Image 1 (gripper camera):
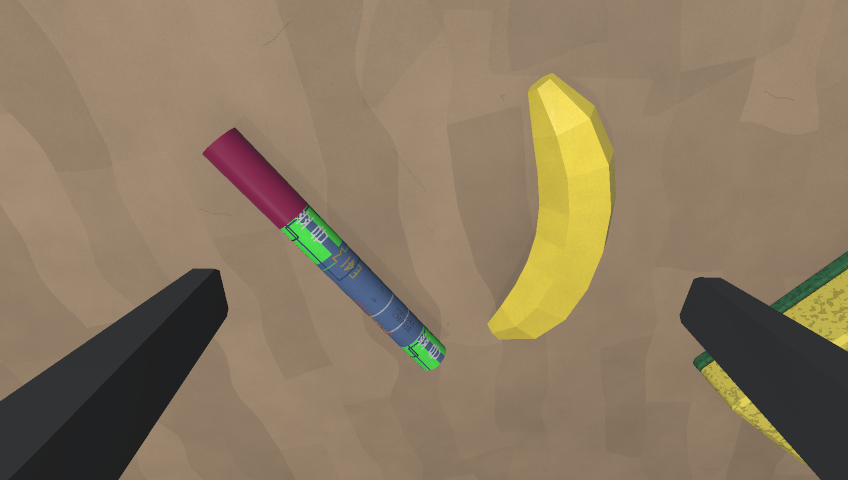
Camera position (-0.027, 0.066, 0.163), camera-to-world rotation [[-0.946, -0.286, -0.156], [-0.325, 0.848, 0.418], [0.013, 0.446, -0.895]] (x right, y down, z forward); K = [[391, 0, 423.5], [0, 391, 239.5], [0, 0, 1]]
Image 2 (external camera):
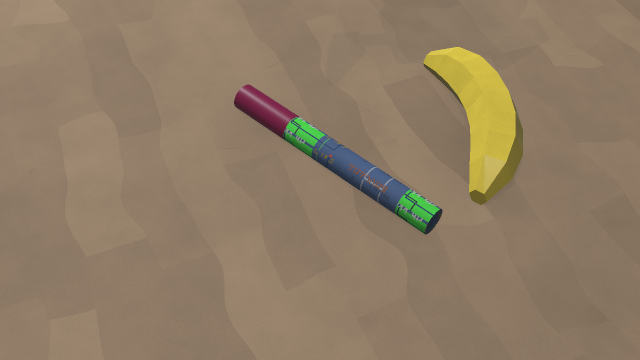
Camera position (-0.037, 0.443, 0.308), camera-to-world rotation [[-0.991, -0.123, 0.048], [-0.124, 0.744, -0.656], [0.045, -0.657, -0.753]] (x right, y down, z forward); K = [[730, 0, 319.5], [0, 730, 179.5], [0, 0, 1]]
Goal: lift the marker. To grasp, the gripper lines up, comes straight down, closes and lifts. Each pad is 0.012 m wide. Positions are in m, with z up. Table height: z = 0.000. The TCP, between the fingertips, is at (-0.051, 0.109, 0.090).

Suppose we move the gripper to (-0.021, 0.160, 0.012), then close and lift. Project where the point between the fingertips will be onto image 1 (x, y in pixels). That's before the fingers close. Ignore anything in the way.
(337, 265)

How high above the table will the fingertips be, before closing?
0.012 m

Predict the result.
It slips out of the fingers as they lift.
